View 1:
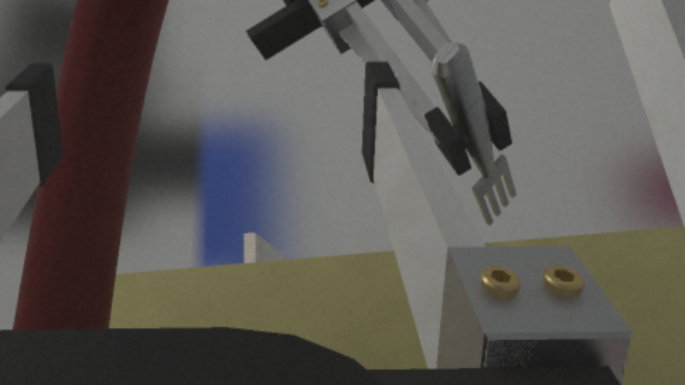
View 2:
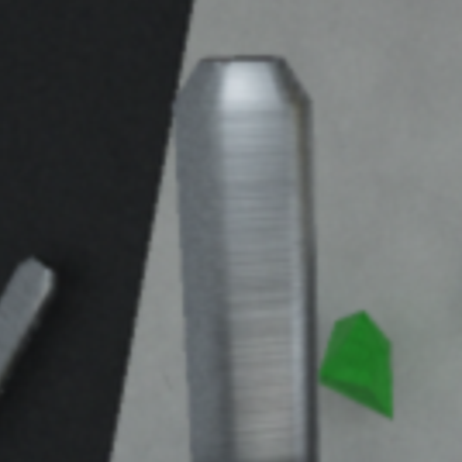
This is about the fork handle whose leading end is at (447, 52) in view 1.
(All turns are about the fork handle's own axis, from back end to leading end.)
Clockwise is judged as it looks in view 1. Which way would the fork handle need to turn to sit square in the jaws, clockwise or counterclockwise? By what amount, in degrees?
clockwise, 18 deg
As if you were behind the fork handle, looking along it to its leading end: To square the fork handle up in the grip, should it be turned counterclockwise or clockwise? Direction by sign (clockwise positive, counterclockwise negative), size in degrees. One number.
-18
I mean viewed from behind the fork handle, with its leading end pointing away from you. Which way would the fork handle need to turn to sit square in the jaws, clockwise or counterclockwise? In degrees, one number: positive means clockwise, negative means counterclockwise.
-18
